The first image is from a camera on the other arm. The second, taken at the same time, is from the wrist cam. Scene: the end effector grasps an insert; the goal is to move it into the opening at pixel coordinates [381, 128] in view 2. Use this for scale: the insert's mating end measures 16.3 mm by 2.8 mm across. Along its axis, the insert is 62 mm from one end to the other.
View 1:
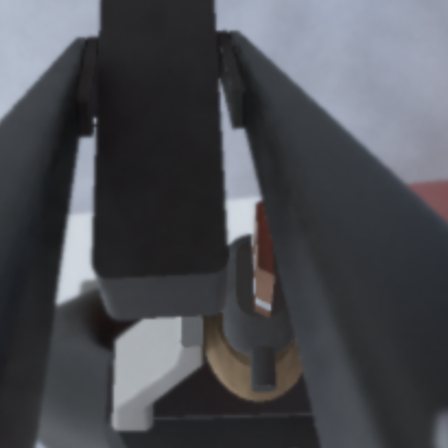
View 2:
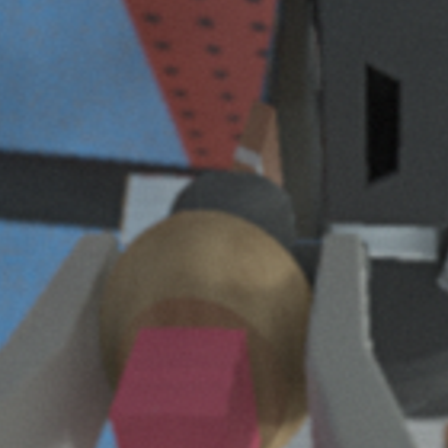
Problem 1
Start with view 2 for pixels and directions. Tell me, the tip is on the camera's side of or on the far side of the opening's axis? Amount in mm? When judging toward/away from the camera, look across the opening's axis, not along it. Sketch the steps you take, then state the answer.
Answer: Tip at [269, 145], opening at [381, 128]
Gap along the axis ≈ 0.7 mm
Pushed straight in, it lands at [269, 143]
Its miss has a component of 38.0 px away from the camera
Scale that way ≈ 6.07 px/mm
Offset = 38.0 / 6.07 = 6.3 mm
Answer: 6.3 mm to the far side
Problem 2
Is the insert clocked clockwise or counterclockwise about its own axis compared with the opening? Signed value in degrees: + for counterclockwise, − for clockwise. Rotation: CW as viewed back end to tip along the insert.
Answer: 2
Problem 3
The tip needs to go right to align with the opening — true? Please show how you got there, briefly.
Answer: Tip at [269, 145], opening at [381, 128]
Gap along the axis ≈ 0.7 mm
Pushed straight in, it lands at [269, 143]
Its miss has a component of 106.5 px left
Scale that way ≈ 6.93 px/mm
Offset = 106.5 / 6.93 = 15.4 mm
Answer: Yes
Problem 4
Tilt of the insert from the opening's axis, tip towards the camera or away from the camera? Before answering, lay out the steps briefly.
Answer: If it were straight, the insert would be seen about 30° from end-on
It's seen about 33° from end-on
Its back end leans 33 - 30 = 3° away from the camera, so its tip points towards the camera
Answer: Towards
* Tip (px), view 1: [264, 234]
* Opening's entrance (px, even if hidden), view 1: [172, 221]
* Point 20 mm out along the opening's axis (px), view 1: [176, 259]
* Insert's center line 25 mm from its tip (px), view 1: [259, 287]
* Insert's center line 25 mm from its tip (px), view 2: [240, 250]
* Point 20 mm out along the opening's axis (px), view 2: [373, 199]
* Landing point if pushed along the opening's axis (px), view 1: [264, 233]
